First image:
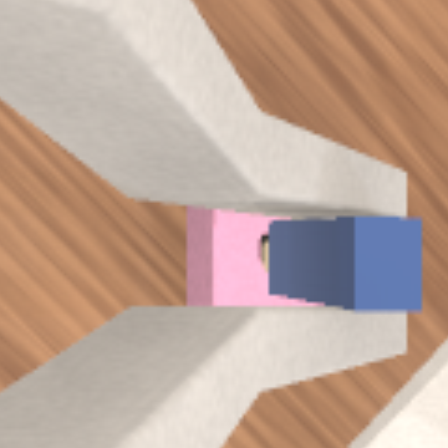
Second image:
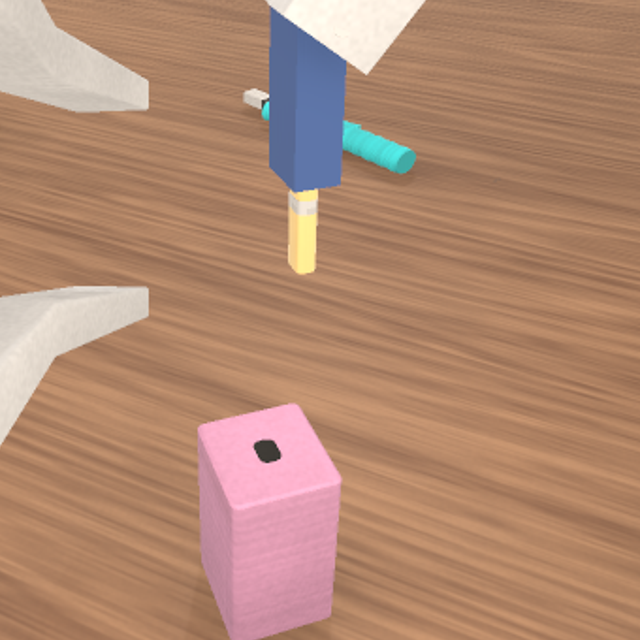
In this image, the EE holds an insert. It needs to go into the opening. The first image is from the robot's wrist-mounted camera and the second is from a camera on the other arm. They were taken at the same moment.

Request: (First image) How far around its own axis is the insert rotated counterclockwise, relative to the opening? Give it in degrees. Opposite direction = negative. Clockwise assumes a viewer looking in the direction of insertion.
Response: 1
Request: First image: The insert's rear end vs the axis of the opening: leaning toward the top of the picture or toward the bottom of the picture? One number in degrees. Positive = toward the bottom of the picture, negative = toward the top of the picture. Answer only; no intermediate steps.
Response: 2
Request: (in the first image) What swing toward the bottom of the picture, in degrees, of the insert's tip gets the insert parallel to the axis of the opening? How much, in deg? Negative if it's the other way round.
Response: 2
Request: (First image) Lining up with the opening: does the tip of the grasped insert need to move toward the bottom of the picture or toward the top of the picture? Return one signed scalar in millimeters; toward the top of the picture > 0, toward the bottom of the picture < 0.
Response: 2
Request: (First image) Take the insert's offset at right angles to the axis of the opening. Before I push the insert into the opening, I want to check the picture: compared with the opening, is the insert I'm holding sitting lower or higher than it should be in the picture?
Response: lower
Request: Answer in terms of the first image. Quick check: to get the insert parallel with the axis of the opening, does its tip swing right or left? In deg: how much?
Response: 0°
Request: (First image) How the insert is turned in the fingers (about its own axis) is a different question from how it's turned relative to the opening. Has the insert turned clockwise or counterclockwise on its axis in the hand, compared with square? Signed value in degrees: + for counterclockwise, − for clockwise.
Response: 0
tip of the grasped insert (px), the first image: (274, 256)
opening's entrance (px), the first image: (271, 248)
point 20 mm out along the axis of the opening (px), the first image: (303, 242)
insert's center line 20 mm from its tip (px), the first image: (311, 259)
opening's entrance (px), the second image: (267, 450)
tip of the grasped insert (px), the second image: (301, 266)
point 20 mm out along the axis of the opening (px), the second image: (270, 325)
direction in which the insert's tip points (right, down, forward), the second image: [0.01, 0.88, 0.47]
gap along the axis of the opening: 26 mm
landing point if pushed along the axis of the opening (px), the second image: (294, 432)
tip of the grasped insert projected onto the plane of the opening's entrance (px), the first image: (235, 263)
